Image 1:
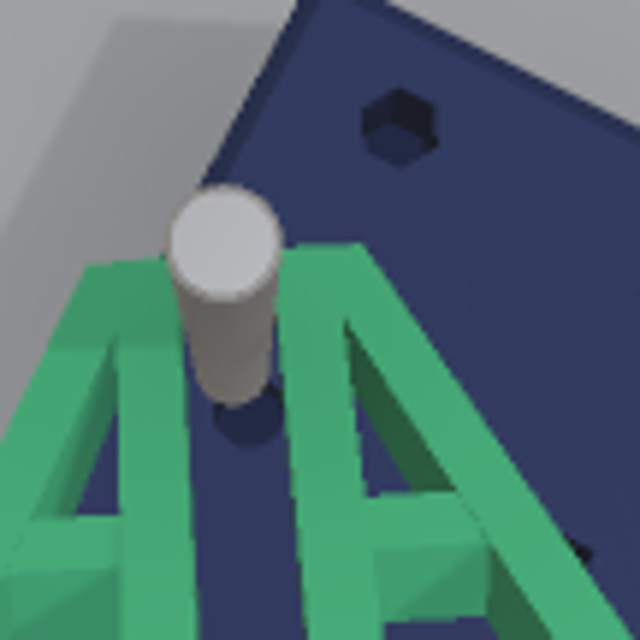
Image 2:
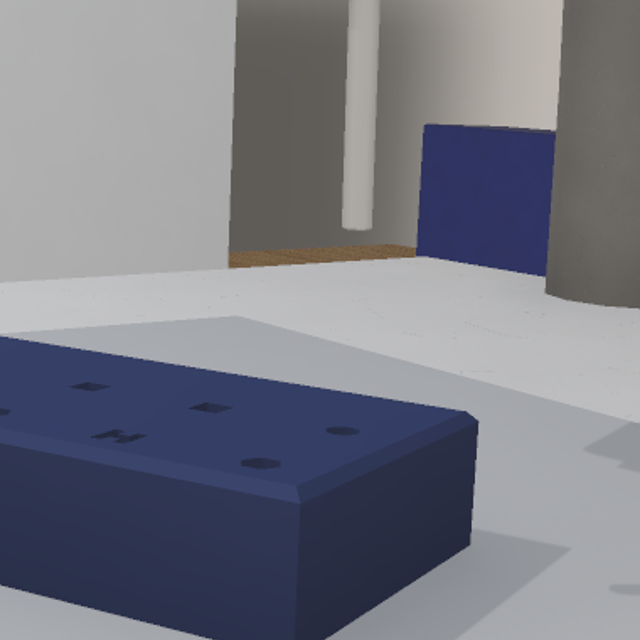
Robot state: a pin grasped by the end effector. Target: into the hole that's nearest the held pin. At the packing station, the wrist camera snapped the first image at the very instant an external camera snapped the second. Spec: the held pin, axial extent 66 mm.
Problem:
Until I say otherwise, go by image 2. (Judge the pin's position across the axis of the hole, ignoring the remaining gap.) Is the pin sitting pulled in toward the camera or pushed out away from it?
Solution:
Pulled in toward the camera, 0.8 mm.
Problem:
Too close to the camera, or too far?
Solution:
Too close.
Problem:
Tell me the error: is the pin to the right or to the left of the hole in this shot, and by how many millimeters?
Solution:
To the right, 0.6 millimeters
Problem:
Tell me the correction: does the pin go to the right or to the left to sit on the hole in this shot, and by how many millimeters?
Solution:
To the left, 0.6 millimeters
